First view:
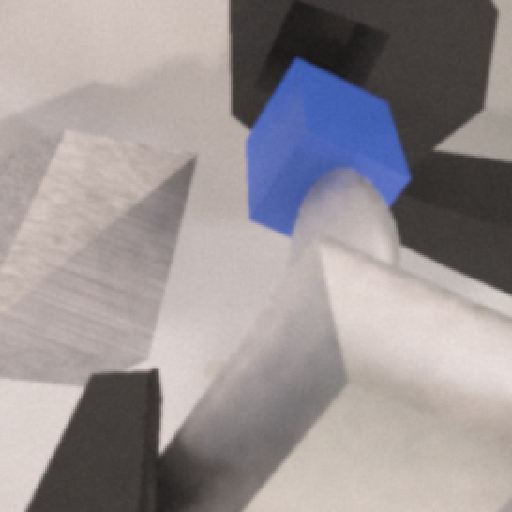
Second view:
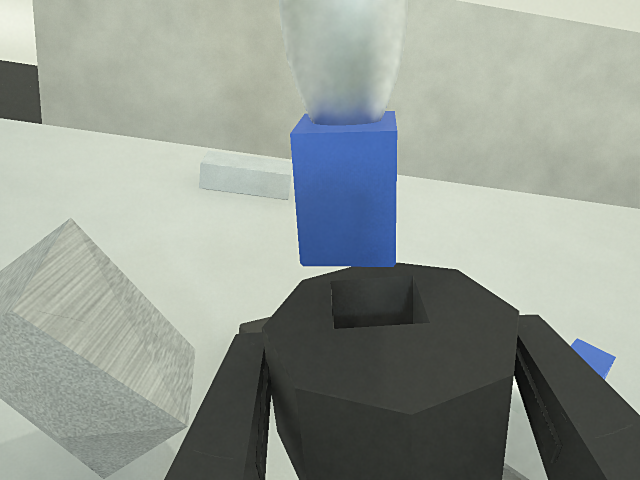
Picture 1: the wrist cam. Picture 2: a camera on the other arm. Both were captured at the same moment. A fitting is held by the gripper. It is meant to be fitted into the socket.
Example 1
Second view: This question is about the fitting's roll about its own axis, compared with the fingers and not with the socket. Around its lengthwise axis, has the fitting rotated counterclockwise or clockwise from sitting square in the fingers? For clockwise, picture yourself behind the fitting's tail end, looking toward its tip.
clockwise
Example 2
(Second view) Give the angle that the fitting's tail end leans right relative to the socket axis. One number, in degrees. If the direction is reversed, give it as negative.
1
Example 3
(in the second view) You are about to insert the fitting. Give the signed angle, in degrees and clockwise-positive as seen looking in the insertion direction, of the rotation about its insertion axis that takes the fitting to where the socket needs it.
-7°
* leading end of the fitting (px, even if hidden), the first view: (314, 119)
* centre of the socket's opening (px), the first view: (320, 61)
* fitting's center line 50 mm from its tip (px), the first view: (349, 323)
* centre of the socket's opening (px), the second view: (376, 300)
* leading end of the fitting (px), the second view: (350, 247)
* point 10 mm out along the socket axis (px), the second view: (374, 255)
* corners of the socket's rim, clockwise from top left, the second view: (330, 281), (413, 275), (429, 322), (332, 329)
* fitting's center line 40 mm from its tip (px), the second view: (343, 14)
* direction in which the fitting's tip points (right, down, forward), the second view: [0.05, 0.91, 0.41]
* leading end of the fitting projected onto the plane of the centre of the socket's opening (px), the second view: (353, 301)
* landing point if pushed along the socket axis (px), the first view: (309, 84)
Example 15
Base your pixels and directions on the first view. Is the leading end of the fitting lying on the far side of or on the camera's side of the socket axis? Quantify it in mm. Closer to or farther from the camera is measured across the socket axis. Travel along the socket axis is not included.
far side, 3.8 mm
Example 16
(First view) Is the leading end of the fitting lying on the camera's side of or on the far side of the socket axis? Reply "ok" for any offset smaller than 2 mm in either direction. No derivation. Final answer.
far side
